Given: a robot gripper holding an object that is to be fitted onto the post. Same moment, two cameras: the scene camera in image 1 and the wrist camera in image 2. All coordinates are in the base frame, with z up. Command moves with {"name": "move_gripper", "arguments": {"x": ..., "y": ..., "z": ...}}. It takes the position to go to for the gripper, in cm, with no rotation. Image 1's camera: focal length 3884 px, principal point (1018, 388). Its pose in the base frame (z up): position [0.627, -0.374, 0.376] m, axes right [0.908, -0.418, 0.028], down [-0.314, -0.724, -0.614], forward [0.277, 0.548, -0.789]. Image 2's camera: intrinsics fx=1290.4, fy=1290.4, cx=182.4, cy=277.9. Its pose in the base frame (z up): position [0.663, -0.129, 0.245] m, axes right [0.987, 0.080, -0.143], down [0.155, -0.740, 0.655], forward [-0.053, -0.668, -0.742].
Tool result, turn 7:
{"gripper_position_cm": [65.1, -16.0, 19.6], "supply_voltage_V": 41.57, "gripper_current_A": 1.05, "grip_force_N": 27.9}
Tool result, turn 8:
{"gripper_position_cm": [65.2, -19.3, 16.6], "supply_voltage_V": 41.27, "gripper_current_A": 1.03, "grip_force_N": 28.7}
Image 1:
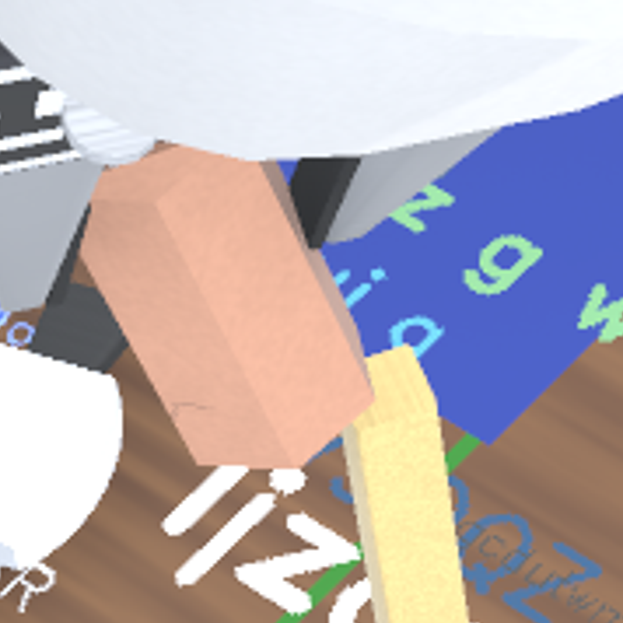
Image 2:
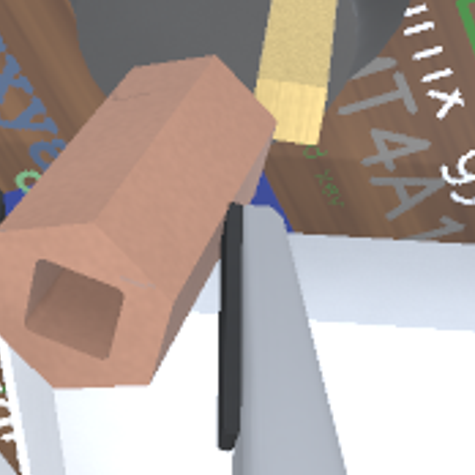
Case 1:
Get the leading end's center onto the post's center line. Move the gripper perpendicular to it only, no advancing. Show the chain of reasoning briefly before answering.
Now at [65.2, -19.3, 16.6]
Move by [0.8, 0.1, 0.0]
x: 65.2 + 0.8 = 66.0
y: -19.3 + 0.1 = -19.2
z: 16.6 + 0.0 = 16.6
Answer: {"name": "move_gripper", "arguments": {"x": 66.0, "y": -19.2, "z": 16.6}}
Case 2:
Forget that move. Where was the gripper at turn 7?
[65.1, -16.0, 19.6]
